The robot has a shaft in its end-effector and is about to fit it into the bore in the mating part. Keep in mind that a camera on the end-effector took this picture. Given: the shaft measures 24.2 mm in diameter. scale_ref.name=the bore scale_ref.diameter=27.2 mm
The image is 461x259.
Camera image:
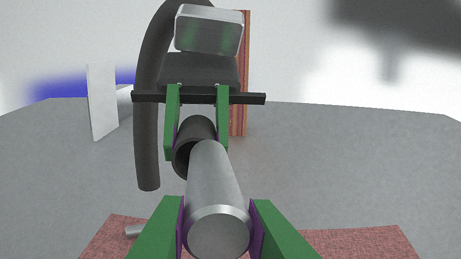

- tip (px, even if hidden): (208, 156)
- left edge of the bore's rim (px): (174, 160)
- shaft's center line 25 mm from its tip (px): (209, 169)
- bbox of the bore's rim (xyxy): [174, 141, 215, 179]
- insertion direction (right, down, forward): [-0.10, -0.24, 0.97]
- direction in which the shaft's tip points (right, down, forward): [-0.11, -0.19, 0.98]
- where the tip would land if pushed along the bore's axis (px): (208, 155)
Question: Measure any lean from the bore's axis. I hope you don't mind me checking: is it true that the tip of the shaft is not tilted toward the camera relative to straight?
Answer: Yes
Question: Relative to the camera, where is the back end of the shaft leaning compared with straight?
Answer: Toward the camera
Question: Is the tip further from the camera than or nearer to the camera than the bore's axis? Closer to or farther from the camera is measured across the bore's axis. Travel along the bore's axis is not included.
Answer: nearer
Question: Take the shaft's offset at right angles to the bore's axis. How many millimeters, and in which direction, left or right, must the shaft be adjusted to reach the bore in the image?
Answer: 8.7 mm, left
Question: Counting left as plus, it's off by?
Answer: -8.7 mm
